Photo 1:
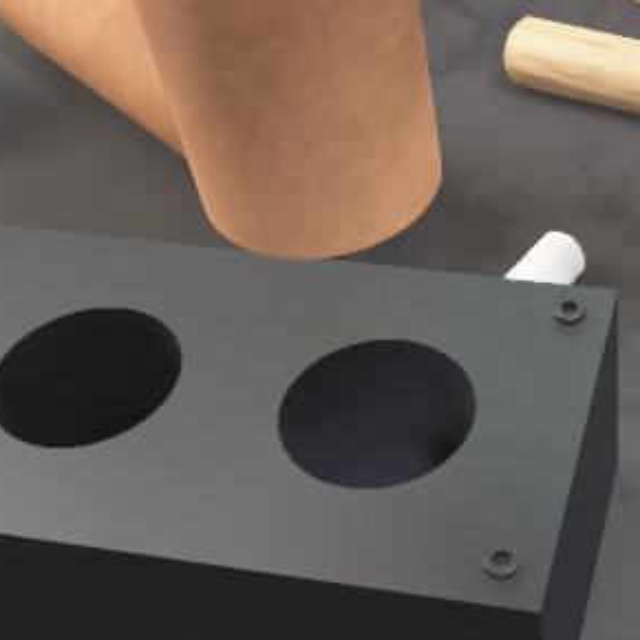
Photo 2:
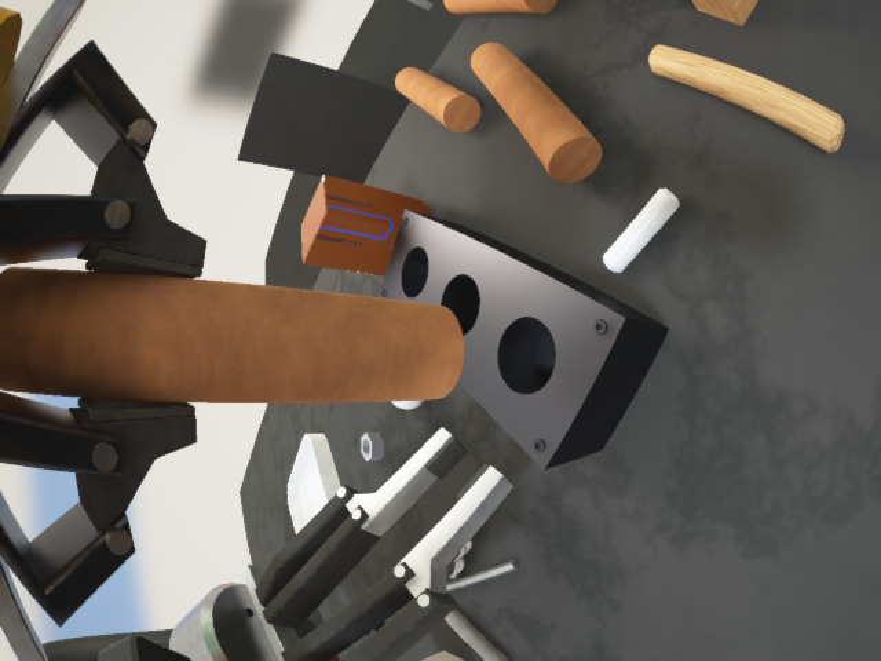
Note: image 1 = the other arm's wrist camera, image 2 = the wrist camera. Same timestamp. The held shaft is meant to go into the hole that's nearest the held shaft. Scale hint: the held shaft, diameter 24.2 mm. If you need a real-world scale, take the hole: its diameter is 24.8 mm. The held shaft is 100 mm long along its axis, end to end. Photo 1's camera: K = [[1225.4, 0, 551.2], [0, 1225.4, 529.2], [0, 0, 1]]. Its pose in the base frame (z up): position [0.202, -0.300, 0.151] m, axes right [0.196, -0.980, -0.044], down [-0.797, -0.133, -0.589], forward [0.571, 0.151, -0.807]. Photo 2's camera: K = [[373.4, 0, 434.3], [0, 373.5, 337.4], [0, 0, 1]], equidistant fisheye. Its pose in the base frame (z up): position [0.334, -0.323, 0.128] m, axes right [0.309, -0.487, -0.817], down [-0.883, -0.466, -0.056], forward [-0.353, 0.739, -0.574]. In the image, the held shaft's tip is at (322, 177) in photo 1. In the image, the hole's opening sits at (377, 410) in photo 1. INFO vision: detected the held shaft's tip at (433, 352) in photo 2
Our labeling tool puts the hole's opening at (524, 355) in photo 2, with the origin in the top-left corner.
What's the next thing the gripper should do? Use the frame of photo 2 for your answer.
It's lined up and straight, so guide it straight in.
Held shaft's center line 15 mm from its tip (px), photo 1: (290, 42)
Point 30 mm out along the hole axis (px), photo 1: (331, 218)
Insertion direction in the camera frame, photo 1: [0.04, 0.59, 0.81]
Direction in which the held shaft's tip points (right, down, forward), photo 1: [0.04, 0.59, 0.81]
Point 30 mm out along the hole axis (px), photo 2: (449, 352)
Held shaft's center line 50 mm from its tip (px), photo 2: (229, 342)
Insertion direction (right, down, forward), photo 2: [0.82, 0.06, 0.57]
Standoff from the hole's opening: 35 mm
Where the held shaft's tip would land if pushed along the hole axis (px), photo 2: (524, 355)
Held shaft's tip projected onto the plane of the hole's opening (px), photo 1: (377, 410)
